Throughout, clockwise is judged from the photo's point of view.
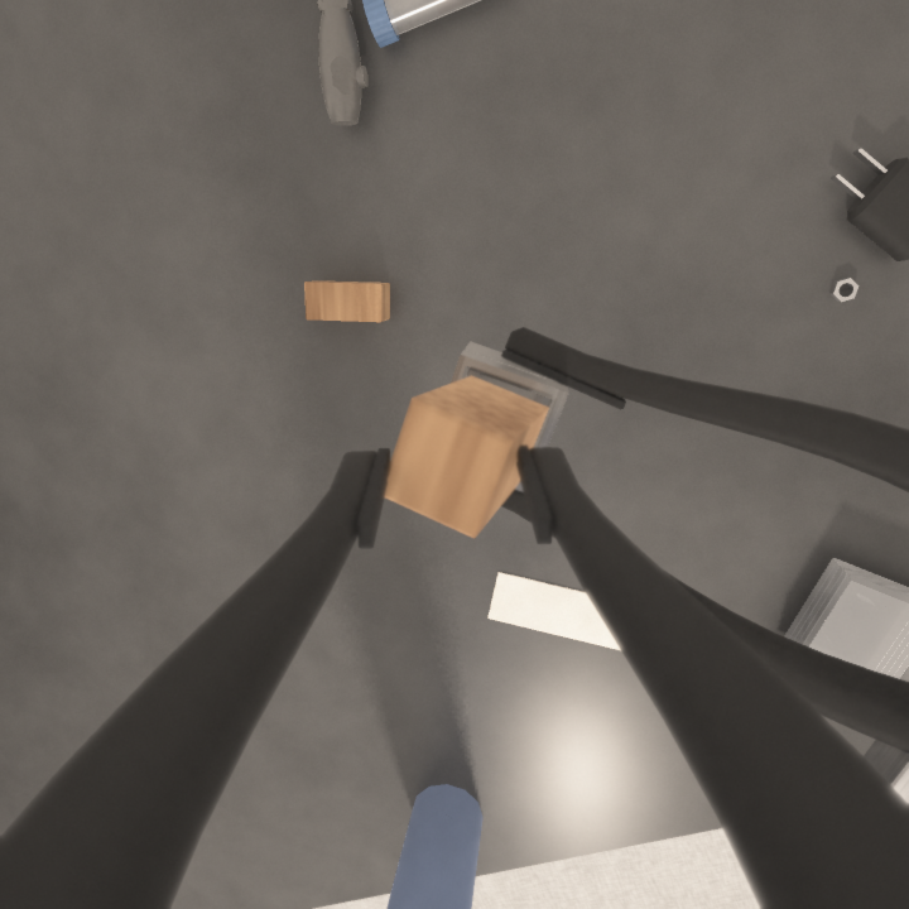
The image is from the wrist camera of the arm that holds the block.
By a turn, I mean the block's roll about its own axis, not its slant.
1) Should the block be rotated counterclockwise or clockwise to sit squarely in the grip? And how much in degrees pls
21 deg counterclockwise

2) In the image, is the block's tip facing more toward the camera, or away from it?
away
